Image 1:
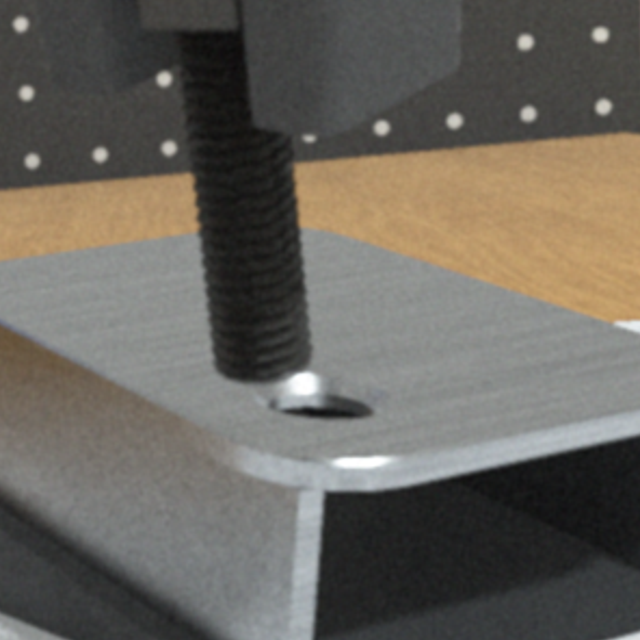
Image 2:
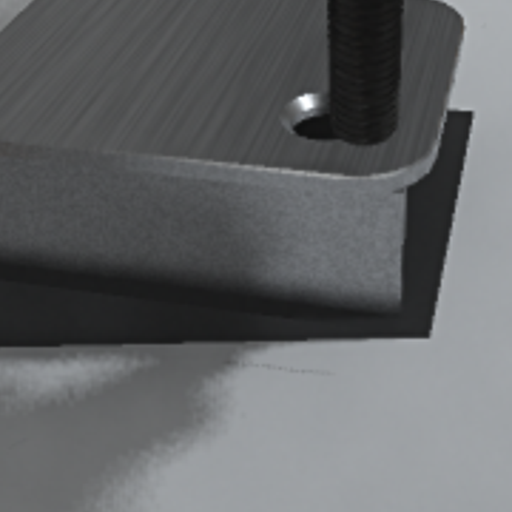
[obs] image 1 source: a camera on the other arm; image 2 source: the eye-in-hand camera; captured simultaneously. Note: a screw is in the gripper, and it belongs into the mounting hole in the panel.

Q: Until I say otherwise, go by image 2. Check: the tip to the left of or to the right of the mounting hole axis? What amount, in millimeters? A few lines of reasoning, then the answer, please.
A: Tip at (364, 123), mounting hole at (326, 115)
Gap along the axis ≈ 8.9 mm
Pushed straight in, it lands at (364, 175)
Its miss has a component of 36.9 px to the right
Scale that way ≈ 6.57 px/mm
Offset = 36.9 / 6.57 = 5.6 mm
Final answer: right, 5.6 mm
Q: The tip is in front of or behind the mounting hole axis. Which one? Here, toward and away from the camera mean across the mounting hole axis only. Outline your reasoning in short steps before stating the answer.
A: Image 2: tip at (364, 123), mounting hole at (326, 115)
Image 1: tip at (263, 363), mounting hole at (321, 396)
Let g be the gap along the axis, d the offset away from image 2's camera, and s the offset to the right in image 2
s ≈ 5.6 mm
In image 2 it looks -1.2 mm out along the axis: 0.86 g + 0.51 d - 0.01 s = -1.2
In image 1 it looks -5.9 mm across the axis (right is positive): 0.61 d + 0.79 s = -5.9
Solving: g = 8.7 mm, d = -16.9 mm
Final answer: in front
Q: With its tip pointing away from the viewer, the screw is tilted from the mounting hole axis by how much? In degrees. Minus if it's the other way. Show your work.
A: If it were straight, the screw would be seen about 59° from end-on
It's seen about 45° from end-on
Its rear end leans 59 - 45 = 14° toward the viewer, so its tip points away from the viewer
Final answer: 14
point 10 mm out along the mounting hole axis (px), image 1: (328, 308)
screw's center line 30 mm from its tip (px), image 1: (232, 79)
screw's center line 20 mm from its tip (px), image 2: (365, 13)
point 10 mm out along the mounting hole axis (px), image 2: (326, 60)
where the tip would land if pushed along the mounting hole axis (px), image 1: (257, 446)
